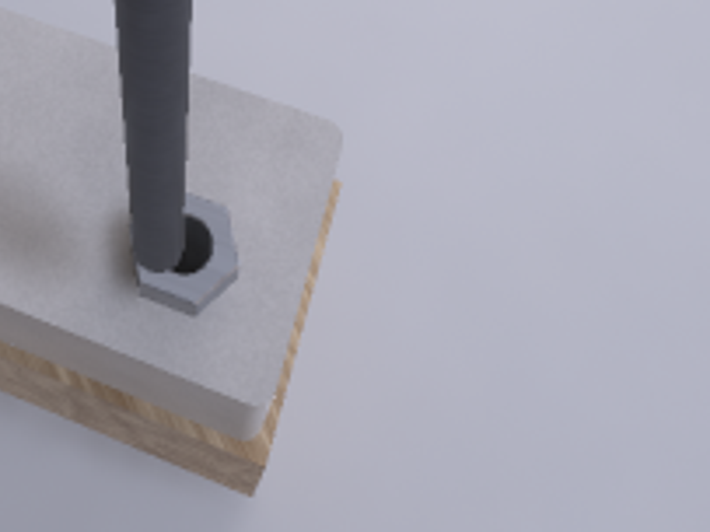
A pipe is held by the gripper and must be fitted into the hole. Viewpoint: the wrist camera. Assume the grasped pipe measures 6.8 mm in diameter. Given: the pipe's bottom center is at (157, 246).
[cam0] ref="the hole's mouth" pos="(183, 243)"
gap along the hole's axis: 0.0190 m
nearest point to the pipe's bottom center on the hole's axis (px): (185, 203)
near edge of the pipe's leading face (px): (157, 272)
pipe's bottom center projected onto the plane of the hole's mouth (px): (158, 284)
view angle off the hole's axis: 16°
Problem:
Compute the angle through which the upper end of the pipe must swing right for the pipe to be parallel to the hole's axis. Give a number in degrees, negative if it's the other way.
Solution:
0
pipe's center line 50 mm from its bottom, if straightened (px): (155, 105)
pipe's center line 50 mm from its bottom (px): (155, 105)
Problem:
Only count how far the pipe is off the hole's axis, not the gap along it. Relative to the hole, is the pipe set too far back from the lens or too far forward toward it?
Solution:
Too far forward toward the lens, 5.9 mm.
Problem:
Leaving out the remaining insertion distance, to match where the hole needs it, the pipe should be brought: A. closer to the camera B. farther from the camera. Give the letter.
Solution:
B
